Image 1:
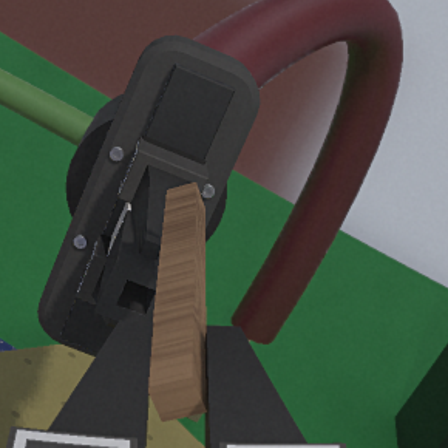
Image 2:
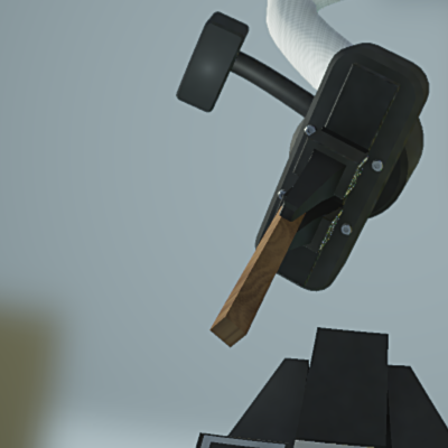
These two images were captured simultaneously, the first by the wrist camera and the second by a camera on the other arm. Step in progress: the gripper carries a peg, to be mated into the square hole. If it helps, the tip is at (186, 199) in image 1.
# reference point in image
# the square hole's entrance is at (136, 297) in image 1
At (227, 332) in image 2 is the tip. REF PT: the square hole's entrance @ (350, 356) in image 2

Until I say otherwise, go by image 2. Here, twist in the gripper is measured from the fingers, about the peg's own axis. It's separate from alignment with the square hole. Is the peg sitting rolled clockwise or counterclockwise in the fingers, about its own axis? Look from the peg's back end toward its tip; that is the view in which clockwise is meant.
Counterclockwise

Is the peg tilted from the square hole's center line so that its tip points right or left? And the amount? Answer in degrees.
3.8° left
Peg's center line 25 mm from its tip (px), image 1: (183, 246)
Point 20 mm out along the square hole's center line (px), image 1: (131, 335)
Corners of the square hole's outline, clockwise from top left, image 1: (127, 280), (156, 291), (144, 315), (116, 304)
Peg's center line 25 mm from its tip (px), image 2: (254, 282)
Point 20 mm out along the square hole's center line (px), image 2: (355, 310)
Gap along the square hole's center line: 5 mm
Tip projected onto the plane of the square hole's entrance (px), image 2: (223, 343)
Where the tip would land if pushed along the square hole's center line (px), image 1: (186, 192)

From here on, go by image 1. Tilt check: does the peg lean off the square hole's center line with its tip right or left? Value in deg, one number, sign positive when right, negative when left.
0.5

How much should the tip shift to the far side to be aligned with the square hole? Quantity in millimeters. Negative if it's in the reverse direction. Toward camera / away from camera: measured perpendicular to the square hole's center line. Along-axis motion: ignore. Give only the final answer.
31

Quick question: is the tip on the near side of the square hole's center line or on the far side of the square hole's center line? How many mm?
31 mm to the near side
